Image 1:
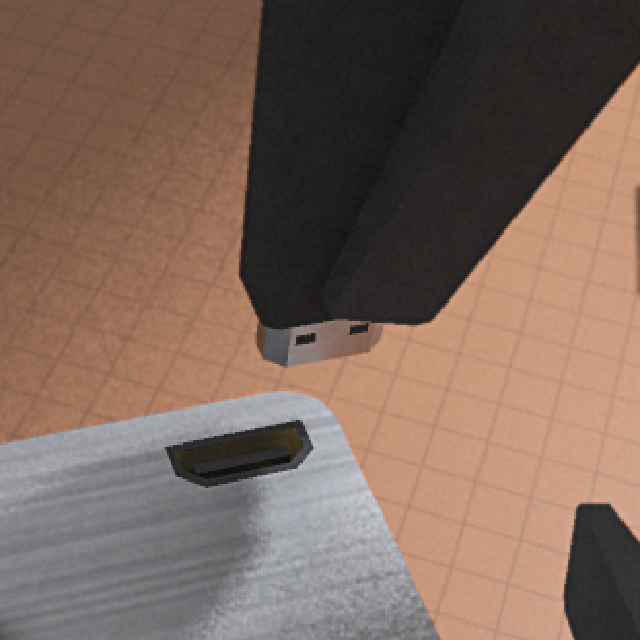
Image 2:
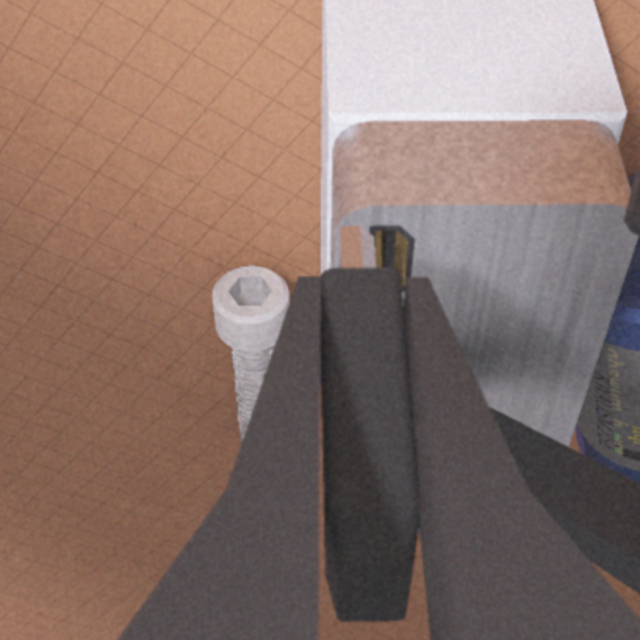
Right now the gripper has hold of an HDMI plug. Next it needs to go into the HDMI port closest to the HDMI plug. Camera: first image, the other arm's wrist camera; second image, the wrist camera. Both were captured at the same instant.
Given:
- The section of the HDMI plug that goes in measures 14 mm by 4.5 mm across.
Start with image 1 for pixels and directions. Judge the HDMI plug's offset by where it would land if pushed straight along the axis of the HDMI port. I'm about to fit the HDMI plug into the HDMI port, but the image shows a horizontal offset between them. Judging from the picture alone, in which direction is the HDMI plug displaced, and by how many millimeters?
Right, 7.1 mm.
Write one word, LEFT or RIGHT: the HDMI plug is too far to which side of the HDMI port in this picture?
RIGHT
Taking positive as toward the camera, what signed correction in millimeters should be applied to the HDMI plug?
+9.6 mm
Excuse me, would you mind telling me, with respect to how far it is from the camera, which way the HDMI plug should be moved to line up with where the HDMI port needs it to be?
Nearer the camera
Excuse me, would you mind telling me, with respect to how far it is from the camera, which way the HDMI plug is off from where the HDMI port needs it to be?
Too far from the camera
